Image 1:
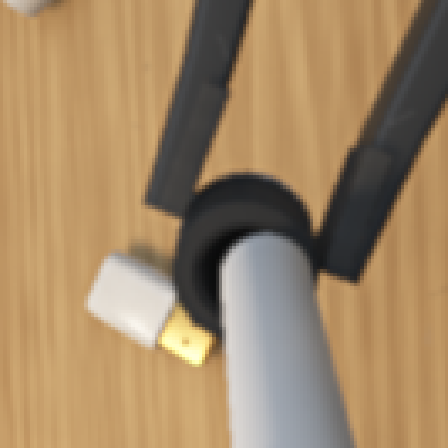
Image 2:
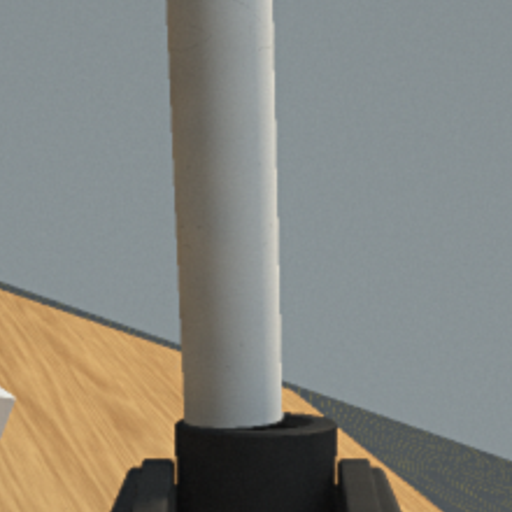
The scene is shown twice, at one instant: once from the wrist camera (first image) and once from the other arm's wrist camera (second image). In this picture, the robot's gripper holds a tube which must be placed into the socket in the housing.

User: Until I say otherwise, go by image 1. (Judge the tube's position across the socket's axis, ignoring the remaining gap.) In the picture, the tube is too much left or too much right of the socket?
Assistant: Too much right
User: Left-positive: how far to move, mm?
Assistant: 3.6 mm
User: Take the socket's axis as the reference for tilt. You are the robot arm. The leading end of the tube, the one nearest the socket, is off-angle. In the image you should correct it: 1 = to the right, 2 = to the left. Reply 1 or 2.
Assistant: 1
